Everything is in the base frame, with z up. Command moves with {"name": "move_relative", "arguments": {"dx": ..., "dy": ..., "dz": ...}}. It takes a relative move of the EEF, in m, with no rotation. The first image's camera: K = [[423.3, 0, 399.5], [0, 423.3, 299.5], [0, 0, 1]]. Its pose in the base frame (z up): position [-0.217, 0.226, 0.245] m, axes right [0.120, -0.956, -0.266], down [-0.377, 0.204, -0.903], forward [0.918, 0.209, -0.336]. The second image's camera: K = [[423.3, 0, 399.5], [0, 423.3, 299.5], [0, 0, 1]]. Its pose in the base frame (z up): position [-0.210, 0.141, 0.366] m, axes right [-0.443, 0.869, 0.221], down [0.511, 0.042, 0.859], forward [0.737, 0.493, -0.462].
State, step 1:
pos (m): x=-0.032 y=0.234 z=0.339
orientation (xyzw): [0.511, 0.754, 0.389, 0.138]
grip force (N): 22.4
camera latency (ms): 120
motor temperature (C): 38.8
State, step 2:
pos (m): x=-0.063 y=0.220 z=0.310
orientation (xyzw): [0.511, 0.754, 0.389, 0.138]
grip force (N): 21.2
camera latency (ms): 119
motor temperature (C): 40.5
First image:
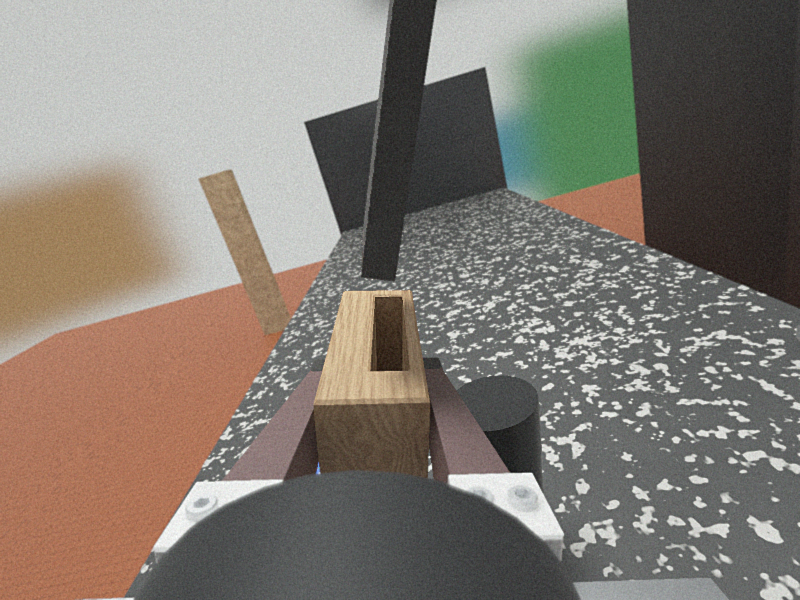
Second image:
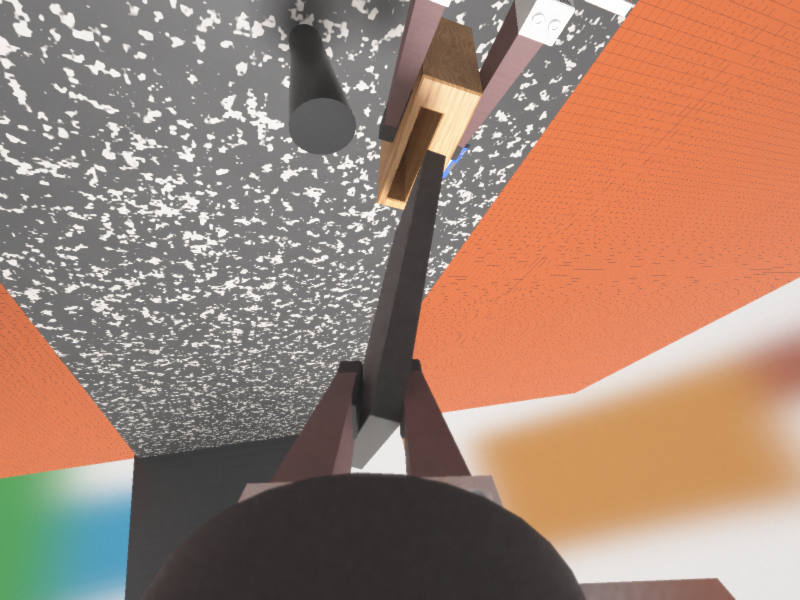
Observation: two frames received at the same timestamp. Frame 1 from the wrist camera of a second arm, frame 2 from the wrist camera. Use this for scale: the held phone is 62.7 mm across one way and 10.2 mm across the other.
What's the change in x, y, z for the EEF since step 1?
x=-0.031 y=-0.014 z=-0.029
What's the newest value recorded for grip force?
21.2 N
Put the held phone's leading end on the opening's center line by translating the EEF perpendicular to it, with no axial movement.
{"name": "move_relative", "arguments": {"dx": -0.002, "dy": -0.005, "dz": -0.001}}
